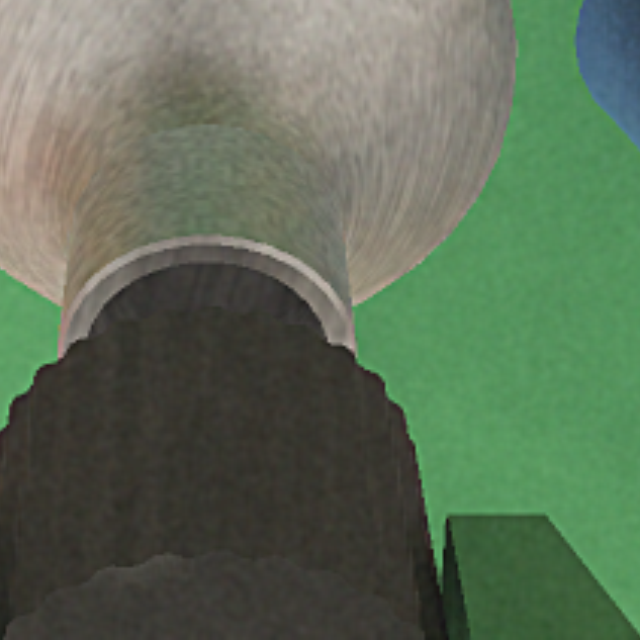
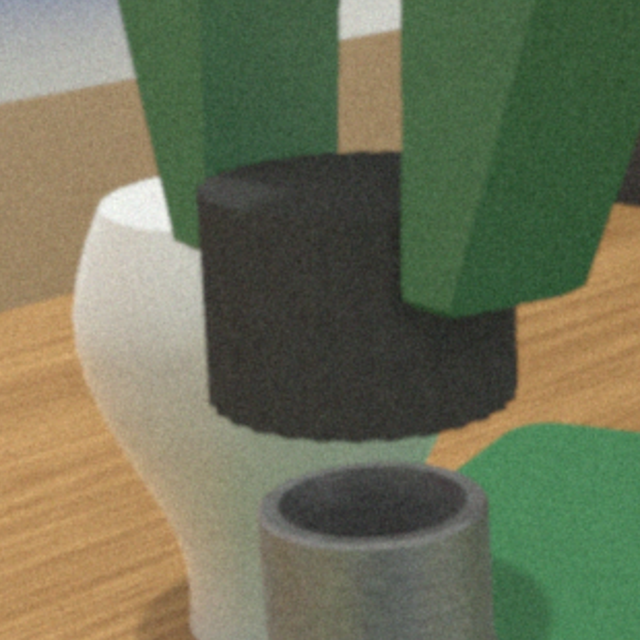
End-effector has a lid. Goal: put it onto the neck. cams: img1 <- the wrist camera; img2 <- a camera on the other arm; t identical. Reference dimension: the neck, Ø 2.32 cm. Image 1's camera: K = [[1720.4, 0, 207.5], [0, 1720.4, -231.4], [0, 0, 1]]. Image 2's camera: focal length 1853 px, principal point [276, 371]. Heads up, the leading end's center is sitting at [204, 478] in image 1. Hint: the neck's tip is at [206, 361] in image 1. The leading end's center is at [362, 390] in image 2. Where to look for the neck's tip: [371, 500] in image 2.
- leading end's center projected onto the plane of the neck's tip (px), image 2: [369, 500]
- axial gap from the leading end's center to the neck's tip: 11.6 mm
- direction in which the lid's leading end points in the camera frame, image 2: [0.05, 0.95, 0.30]
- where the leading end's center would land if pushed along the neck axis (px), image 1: [204, 363]
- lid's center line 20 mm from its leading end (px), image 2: [355, 190]
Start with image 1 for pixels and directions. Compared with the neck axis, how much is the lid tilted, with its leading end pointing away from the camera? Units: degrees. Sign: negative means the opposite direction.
1
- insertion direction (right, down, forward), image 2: [0.07, 0.95, 0.30]
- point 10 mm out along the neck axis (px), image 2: [366, 405]
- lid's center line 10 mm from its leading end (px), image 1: [206, 593]
